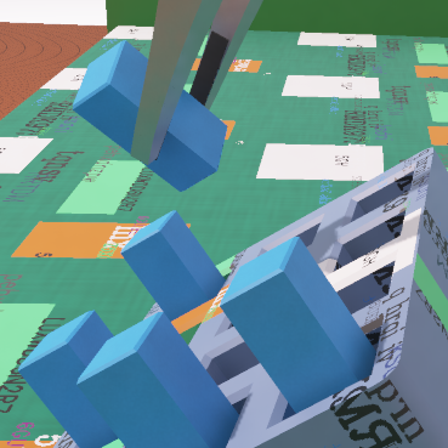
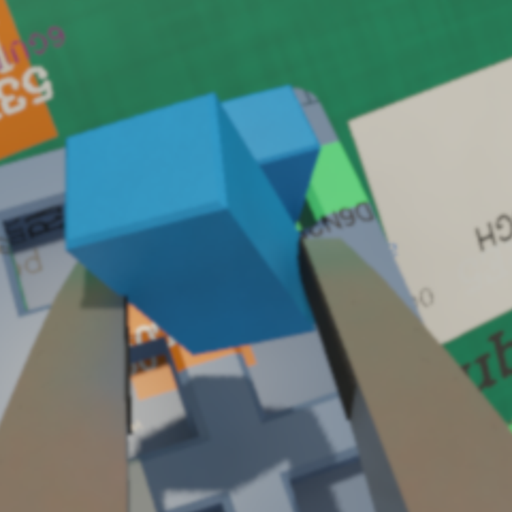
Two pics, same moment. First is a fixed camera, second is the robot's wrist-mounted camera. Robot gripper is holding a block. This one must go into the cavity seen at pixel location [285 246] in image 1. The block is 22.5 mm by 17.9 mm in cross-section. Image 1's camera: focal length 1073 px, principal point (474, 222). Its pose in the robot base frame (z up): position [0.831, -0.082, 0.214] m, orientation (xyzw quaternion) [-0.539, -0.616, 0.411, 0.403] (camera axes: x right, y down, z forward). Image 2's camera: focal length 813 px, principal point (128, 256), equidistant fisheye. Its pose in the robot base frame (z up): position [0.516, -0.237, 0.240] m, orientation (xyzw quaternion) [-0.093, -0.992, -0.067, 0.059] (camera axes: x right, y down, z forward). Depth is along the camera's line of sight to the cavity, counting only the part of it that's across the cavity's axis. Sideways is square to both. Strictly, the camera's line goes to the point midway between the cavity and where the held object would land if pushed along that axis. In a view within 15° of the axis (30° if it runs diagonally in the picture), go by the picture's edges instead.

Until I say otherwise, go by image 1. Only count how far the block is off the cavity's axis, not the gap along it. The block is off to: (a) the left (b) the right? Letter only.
a
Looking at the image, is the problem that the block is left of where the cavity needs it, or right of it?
It's left of it.
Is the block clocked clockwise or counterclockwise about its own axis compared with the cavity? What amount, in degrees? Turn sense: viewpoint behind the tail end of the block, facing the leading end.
clockwise, 14 degrees
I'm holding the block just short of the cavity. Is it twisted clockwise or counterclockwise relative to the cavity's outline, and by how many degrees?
Clockwise, 14 degrees.
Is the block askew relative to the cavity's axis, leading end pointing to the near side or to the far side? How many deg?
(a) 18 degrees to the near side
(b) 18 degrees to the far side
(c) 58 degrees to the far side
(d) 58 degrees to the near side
b
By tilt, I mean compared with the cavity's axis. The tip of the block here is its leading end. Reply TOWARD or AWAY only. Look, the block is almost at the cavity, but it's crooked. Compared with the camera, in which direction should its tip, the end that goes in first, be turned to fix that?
TOWARD
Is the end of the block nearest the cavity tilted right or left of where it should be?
right
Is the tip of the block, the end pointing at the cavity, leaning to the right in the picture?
Yes
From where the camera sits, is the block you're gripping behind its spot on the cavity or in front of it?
In front
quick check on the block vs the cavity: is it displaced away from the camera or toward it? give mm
toward the camera, 19.0 mm
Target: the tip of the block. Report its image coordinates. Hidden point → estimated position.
(205, 160)
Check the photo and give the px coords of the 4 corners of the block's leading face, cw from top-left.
(194, 149), (227, 129), (217, 171), (184, 190)
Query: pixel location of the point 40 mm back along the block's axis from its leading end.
(116, 88)
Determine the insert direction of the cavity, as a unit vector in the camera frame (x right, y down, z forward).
[0.50, 0.82, 0.29]
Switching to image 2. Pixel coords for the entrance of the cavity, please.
(307, 342)
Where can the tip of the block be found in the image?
(249, 299)
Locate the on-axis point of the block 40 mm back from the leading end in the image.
(161, 194)
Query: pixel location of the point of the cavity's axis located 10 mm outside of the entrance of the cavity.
(315, 328)
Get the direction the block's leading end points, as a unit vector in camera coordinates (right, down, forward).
[0.43, 0.40, 0.81]
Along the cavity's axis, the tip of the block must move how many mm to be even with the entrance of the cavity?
45.5 mm
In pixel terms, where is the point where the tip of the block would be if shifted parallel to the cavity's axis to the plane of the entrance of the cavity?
(229, 371)
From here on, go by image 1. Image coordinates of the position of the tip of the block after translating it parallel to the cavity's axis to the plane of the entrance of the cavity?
(277, 265)
